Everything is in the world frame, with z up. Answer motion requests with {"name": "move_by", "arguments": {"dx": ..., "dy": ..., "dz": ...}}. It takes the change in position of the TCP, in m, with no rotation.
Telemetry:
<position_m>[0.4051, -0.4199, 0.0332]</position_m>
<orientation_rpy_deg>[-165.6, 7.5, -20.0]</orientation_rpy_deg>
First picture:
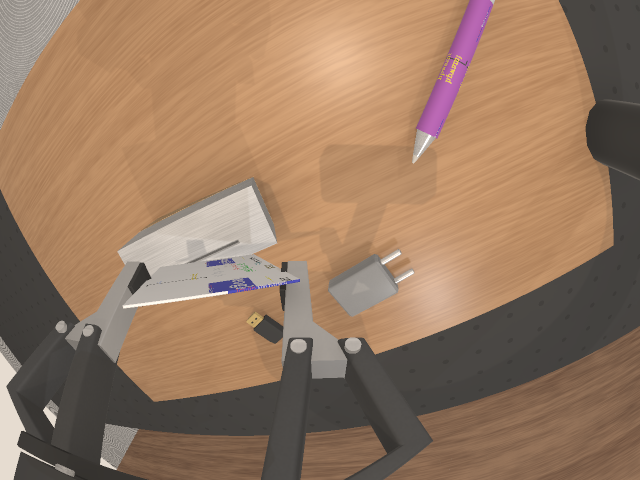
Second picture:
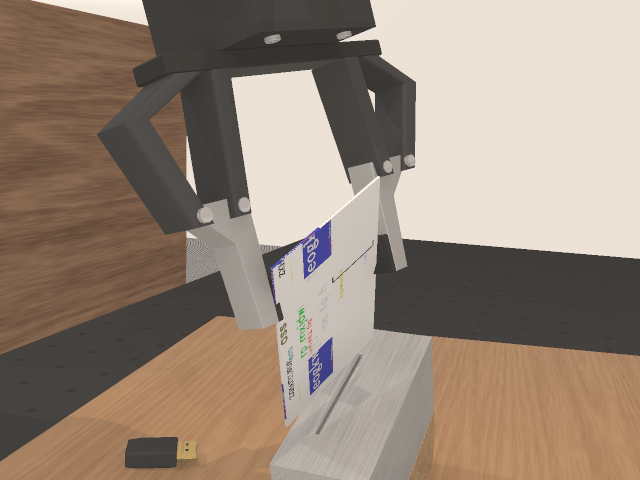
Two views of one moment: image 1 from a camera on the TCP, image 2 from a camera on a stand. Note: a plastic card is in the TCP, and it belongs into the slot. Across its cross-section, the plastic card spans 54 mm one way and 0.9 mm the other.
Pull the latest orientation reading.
[-165.6, 7.5, -20.0]
